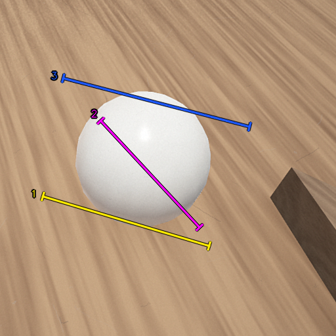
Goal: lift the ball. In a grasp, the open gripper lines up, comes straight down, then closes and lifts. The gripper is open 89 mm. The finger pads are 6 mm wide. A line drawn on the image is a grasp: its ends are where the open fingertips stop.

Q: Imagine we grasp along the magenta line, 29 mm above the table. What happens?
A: It's held firmly, and lifts cleanly.
